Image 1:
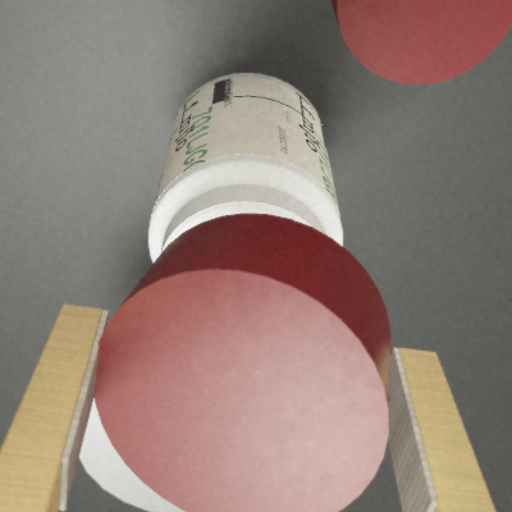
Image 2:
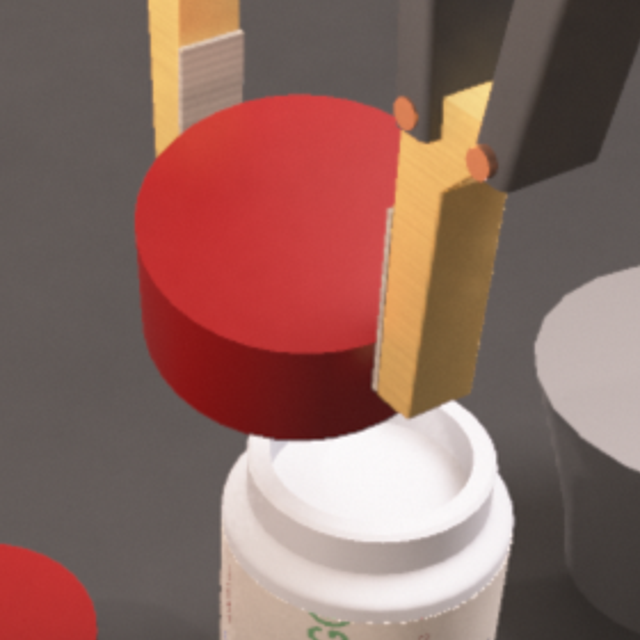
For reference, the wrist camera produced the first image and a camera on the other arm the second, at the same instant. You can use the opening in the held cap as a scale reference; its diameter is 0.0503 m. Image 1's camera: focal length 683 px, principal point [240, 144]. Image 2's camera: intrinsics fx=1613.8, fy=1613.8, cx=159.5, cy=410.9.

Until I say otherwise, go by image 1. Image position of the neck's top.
[245, 276]

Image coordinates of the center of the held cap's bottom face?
[261, 330]

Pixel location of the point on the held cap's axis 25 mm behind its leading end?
[234, 405]

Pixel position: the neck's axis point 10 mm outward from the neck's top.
[244, 300]

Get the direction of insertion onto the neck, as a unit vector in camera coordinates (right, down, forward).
[0.02, -0.48, 0.88]

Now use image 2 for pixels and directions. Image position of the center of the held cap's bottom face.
[296, 312]

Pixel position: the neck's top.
[371, 451]

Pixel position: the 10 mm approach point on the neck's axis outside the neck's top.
[374, 411]

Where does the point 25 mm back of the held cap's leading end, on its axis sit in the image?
[302, 218]

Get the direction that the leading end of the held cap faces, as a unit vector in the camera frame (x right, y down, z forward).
[0.04, 0.55, 0.83]

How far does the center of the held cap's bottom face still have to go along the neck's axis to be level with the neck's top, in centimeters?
4.1 cm

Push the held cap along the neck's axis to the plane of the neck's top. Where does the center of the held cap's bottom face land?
[289, 482]

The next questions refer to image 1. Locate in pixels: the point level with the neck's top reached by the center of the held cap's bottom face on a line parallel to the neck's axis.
[259, 221]

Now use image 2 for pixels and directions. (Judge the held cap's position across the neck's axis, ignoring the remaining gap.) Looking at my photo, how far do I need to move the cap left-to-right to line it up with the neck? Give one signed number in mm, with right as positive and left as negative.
+15 mm

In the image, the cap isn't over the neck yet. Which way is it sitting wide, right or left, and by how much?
Left, 15 mm

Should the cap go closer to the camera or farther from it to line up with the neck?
Farther

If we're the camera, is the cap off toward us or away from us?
toward us

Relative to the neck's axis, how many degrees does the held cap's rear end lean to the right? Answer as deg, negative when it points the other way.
1

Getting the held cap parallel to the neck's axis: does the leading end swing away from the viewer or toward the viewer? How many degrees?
toward, 16°

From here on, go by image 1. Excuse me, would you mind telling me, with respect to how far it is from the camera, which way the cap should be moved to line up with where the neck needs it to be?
Farther from the camera

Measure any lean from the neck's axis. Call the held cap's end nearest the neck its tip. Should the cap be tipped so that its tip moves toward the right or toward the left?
Its tip should move toward the left.
